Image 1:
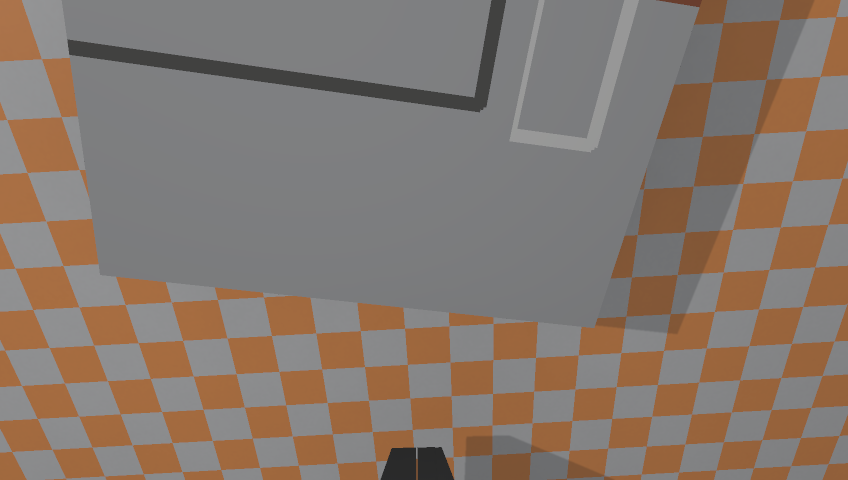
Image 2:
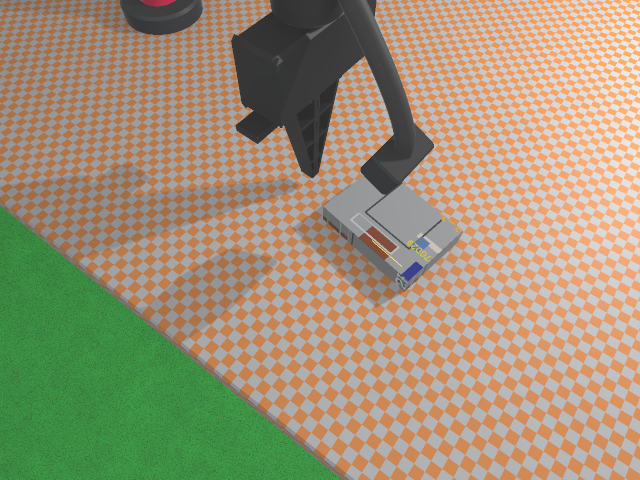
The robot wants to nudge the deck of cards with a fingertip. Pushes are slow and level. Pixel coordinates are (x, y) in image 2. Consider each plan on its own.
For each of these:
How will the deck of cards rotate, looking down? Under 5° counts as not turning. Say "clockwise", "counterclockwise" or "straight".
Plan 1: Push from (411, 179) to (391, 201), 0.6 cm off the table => counterclockwise
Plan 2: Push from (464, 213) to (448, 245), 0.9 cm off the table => clockwise
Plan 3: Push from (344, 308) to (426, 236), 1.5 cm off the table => counterclockwise
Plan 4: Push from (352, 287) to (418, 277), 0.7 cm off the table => counterclockwise
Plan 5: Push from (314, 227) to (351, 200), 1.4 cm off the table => clockwise
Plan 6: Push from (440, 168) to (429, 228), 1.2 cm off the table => clockwise
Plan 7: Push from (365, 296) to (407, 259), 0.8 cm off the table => counterclockwise
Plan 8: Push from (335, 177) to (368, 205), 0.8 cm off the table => straight
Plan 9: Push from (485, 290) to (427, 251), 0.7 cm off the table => straight
